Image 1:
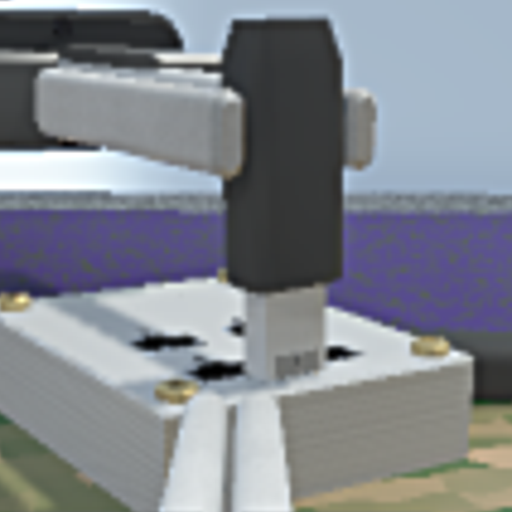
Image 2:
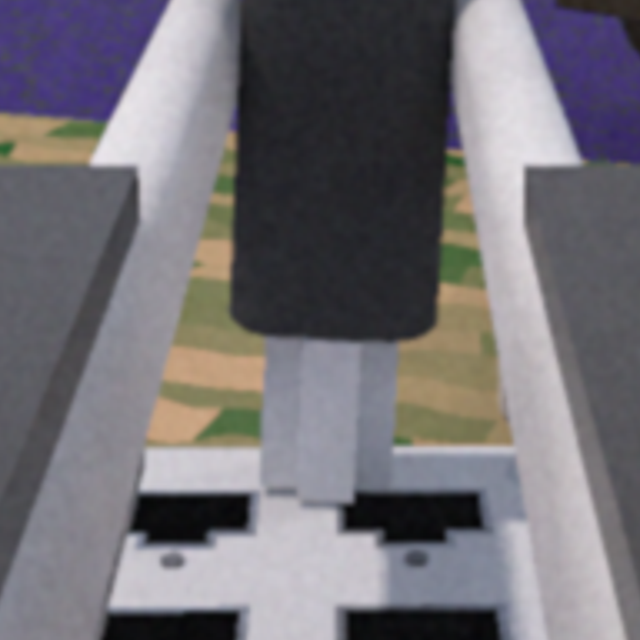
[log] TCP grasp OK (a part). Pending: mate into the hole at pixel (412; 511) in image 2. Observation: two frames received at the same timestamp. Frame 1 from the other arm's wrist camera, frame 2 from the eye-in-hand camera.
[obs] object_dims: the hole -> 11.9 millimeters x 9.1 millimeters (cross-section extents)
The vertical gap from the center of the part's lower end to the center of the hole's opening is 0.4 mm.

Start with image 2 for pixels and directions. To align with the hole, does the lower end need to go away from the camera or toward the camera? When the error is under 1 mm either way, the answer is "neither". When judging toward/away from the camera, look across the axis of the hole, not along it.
toward
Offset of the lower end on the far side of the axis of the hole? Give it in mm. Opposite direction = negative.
+6.2
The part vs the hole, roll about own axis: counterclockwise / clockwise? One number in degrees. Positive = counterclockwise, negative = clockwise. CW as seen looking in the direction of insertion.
-1
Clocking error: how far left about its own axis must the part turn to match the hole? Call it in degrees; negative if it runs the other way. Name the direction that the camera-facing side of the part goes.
-1
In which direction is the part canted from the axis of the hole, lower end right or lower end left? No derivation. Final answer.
left
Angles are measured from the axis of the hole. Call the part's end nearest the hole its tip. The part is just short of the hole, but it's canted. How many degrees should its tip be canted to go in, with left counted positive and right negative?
-3°
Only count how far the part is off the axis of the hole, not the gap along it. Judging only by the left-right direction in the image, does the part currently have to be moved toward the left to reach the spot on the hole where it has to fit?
No
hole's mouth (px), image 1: (225, 371)
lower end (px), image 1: (285, 372)
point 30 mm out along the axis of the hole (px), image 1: (229, 187)
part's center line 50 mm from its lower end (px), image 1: (281, 55)
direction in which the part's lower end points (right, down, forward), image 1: [0.02, 0.96, 0.27]
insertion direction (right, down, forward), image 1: [-0.02, 0.97, 0.26]
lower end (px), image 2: (325, 473)
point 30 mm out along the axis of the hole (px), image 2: (414, 176)
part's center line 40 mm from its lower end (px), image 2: (346, 40)
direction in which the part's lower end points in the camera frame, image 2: [-0.05, 0.99, 0.16]
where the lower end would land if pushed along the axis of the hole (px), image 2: (325, 478)
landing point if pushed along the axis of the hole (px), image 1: (285, 374)
